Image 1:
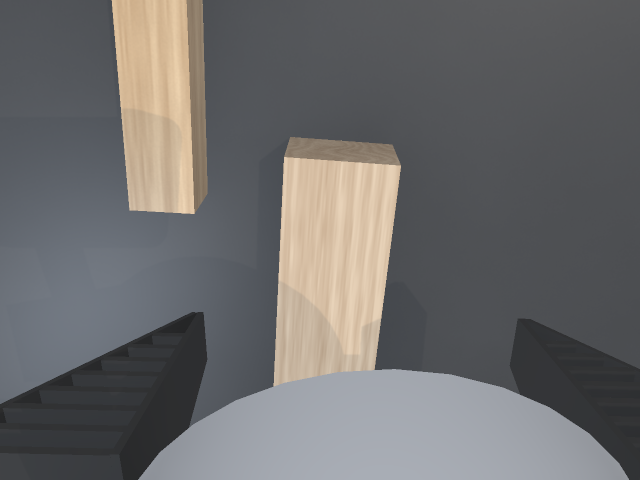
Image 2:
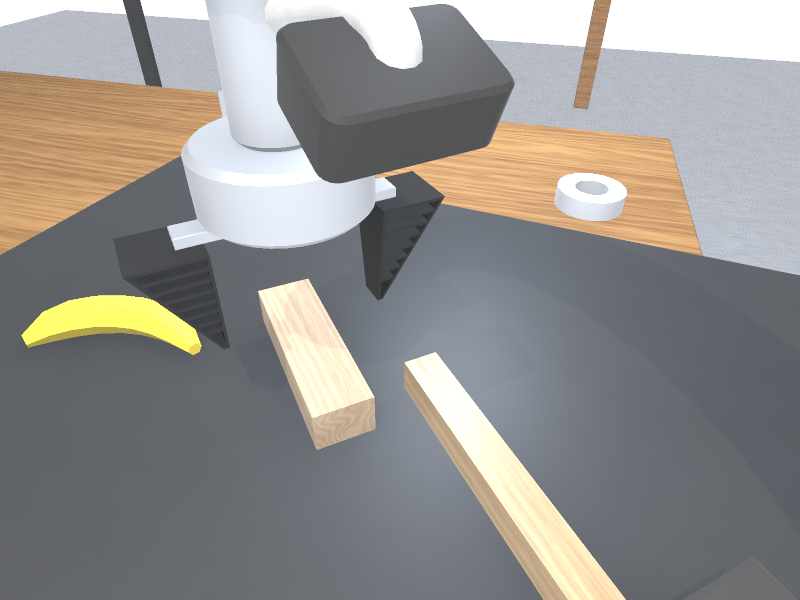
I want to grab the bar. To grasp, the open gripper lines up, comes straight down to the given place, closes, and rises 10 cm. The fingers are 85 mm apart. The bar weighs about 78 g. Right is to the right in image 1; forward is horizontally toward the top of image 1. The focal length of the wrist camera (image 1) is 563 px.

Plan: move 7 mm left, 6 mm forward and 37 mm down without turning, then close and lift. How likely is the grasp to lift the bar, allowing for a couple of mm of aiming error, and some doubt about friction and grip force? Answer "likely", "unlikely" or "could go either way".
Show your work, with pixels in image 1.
Open fingertips: [204, 259] and [460, 263]
Their height above the table: 30 mm
Way in: clear.
Between the pads: nothing. They close 2 mm short of it.
Answer: unlikely
